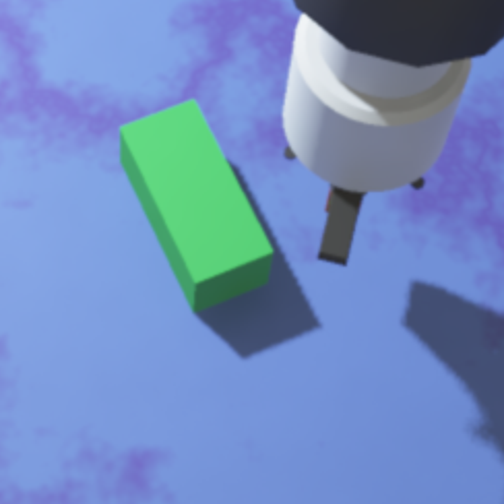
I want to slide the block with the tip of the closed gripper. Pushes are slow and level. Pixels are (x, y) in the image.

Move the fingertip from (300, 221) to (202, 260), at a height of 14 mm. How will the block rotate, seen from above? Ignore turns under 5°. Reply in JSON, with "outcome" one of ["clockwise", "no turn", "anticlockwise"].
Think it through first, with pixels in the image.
In the image, it goes mostly left.
The center of mass is at (193, 205).
The push's line passes below the center of mass.
Pushing left, below the center of mass, turns it clockwise.
Answer: {"outcome": "clockwise"}
